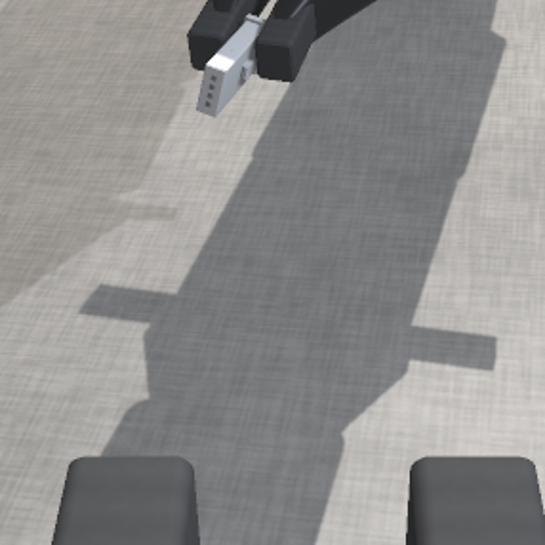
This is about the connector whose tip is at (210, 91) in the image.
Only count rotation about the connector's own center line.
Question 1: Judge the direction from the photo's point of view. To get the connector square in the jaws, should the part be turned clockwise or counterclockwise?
counterclockwise
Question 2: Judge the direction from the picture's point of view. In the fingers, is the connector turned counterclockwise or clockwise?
clockwise
